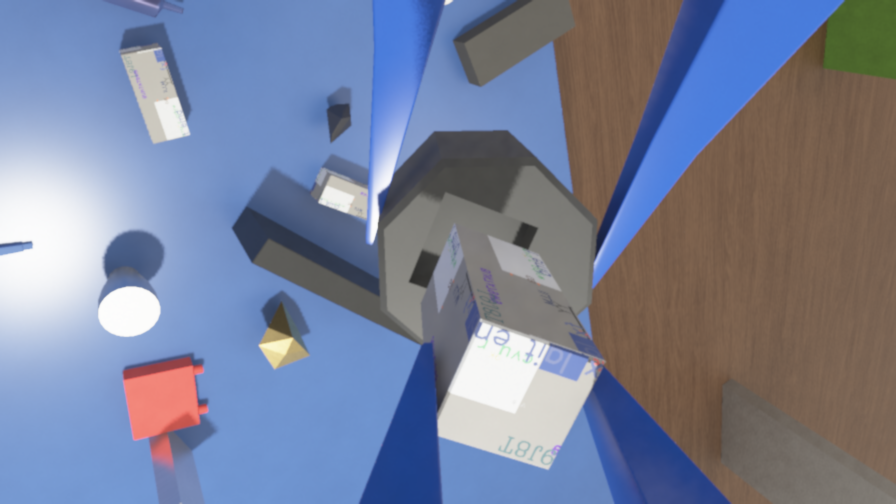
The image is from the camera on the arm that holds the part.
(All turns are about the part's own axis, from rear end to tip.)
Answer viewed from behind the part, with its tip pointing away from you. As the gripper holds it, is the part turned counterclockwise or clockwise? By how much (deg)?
21.9° clockwise

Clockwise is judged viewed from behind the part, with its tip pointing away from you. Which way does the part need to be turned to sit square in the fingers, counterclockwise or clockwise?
Counterclockwise

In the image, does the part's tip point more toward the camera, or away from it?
Away

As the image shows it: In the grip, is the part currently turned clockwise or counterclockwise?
Clockwise
